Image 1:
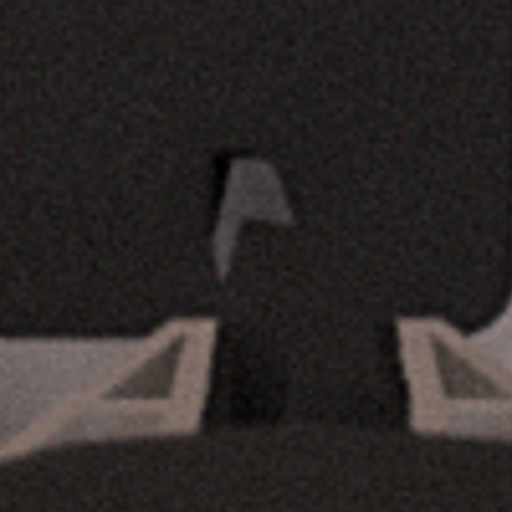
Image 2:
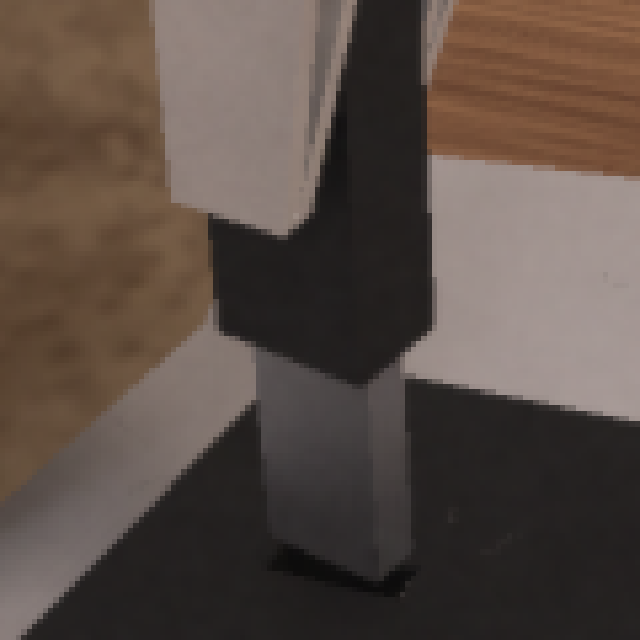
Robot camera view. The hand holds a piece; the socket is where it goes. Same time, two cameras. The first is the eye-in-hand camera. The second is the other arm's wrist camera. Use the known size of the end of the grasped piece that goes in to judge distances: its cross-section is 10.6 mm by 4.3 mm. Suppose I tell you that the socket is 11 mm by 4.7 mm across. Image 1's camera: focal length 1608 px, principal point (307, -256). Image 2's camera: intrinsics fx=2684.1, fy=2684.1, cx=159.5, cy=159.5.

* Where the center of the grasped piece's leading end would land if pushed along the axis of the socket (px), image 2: (339, 576)
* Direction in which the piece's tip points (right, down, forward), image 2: [0.09, 0.86, 0.51]
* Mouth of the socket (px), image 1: (230, 195)
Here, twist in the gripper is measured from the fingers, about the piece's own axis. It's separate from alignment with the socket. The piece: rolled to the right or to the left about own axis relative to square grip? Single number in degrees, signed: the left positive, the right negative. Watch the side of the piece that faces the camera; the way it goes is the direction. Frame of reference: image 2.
15
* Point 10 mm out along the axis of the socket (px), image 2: (342, 454)
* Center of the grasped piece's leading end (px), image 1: (241, 201)
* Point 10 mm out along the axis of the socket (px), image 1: (226, 233)
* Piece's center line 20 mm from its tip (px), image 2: (326, 333)
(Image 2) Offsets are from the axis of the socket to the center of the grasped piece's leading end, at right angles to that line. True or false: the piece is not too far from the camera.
True
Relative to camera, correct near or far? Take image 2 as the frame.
Far
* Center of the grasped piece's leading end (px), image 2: (340, 545)
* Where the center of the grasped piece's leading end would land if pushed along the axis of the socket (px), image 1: (242, 191)
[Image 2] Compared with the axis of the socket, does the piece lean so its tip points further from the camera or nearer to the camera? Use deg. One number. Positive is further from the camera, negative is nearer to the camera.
9
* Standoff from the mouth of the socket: 3 mm
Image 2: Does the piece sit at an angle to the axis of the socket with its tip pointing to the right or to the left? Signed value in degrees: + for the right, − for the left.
4
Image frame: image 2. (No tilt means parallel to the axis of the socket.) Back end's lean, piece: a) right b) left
b
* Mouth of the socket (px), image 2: (340, 567)
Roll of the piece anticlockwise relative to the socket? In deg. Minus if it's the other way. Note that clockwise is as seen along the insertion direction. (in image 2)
-15
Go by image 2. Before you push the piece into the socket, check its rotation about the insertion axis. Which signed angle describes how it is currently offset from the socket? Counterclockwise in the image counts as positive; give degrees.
-15°
